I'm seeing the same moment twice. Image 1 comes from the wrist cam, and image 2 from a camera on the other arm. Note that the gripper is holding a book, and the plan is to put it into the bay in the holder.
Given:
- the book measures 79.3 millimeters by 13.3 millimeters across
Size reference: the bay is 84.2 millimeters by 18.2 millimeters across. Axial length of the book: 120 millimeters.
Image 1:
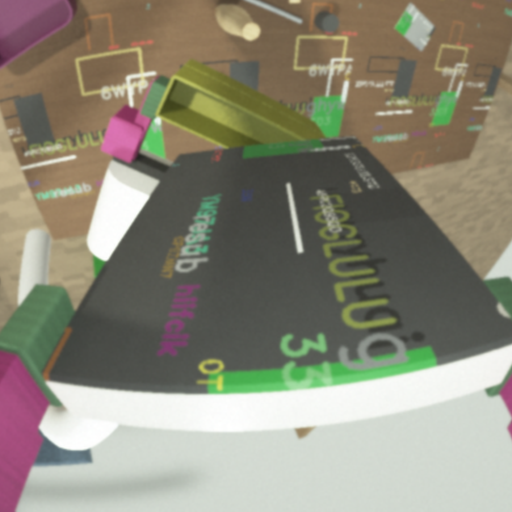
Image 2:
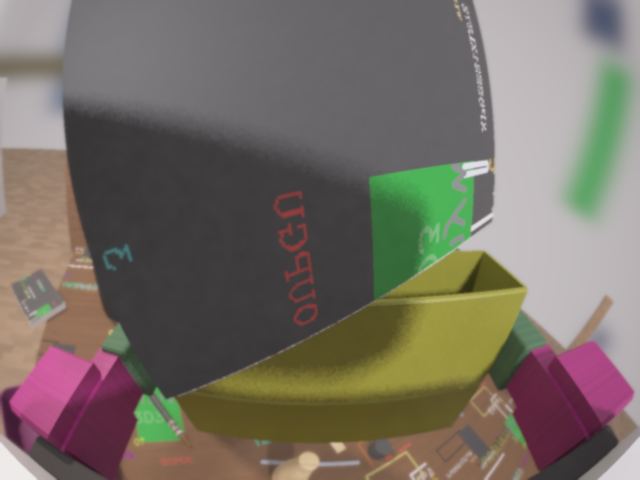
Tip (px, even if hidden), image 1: (267, 157)
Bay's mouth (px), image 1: (252, 137)
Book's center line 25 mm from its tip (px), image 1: (269, 177)
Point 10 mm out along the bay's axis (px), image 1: (253, 145)
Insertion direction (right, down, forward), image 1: [-0.07, -0.50, 0.86]
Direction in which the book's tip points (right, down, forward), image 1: [0.00, -0.41, 0.91]
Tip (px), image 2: (384, 270)
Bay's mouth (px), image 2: (328, 273)
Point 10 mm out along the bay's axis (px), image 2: (329, 226)
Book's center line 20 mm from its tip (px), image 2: (380, 158)
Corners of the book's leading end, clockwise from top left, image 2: (161, 344), (454, 217), (488, 225), (172, 398)
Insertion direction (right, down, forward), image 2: [0.00, 0.92, 0.39]
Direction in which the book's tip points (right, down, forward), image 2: [0.11, 0.93, 0.34]
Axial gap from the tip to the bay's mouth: 3.0 mm
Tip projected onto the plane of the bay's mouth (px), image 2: (383, 283)
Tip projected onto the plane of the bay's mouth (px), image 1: (267, 154)
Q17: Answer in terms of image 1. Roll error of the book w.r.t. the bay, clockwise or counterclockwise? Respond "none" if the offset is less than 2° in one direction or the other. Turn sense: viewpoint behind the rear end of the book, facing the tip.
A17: Counterclockwise
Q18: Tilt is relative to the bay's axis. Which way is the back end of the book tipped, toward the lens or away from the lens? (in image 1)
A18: Toward the lens
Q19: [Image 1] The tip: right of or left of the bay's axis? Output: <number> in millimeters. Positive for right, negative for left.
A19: 5.4
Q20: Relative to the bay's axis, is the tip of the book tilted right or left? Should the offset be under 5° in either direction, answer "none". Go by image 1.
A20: none
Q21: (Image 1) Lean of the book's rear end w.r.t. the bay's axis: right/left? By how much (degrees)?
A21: 3° left
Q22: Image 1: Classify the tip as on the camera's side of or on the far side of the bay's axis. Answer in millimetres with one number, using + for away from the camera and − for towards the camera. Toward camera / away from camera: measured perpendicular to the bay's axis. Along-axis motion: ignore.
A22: 9.6
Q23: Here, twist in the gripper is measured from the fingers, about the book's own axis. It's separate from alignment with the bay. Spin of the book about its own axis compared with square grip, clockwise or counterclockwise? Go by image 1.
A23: Counterclockwise
